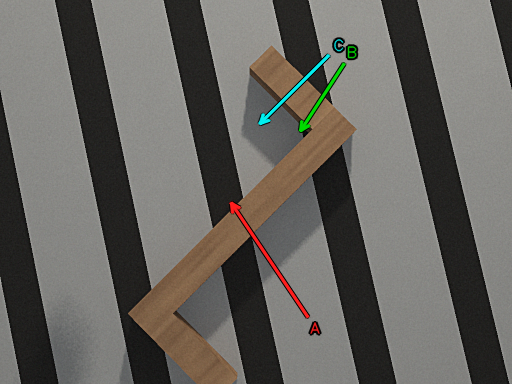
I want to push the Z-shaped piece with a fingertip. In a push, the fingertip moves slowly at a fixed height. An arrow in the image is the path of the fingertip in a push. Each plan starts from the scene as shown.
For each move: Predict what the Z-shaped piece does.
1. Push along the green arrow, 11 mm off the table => It slides along with almost no turn.
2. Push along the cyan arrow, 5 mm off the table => It slides, and turns counterclockwise by about 5° (seen from above).
